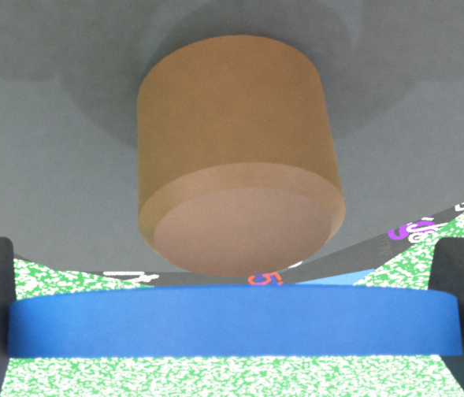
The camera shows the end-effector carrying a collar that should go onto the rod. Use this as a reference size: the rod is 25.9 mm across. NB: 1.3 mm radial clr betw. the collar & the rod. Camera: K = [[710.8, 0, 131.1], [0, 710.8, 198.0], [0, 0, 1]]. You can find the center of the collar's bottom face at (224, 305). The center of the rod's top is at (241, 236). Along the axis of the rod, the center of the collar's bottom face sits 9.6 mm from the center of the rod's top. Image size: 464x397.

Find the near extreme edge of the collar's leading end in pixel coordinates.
(212, 284)
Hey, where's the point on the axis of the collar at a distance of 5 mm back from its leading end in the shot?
(225, 348)
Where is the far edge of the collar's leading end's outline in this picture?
(231, 316)
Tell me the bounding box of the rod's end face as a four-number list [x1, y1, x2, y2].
[154, 187, 331, 276]
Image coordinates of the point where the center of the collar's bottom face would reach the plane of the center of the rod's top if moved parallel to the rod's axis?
(218, 233)
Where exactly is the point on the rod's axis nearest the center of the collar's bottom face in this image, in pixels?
(248, 307)
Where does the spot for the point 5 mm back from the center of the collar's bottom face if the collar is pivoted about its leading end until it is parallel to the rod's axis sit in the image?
(227, 345)
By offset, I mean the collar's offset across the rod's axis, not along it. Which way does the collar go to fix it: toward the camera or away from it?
Away from the camera, 1 mm.
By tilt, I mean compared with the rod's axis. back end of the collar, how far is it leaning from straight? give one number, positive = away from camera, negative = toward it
+21°
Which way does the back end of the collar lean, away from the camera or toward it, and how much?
Away from the camera, 21 degrees.
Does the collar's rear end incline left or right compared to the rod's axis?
left
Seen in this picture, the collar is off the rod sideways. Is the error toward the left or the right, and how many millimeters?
Toward the left, 3 mm
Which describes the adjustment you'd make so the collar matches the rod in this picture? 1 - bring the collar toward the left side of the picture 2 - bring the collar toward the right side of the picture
2
